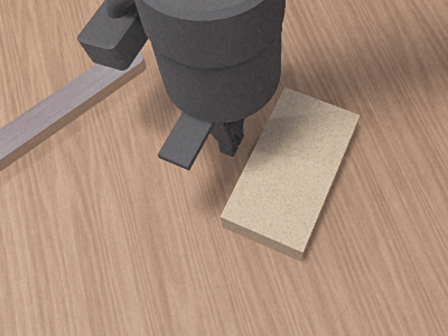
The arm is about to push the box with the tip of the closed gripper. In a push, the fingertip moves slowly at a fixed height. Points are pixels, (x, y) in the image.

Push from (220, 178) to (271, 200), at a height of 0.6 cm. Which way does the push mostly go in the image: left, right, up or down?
right

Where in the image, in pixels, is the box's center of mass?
(292, 170)

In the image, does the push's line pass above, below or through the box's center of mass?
Below it

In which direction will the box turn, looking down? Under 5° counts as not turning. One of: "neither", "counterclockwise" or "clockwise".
counterclockwise
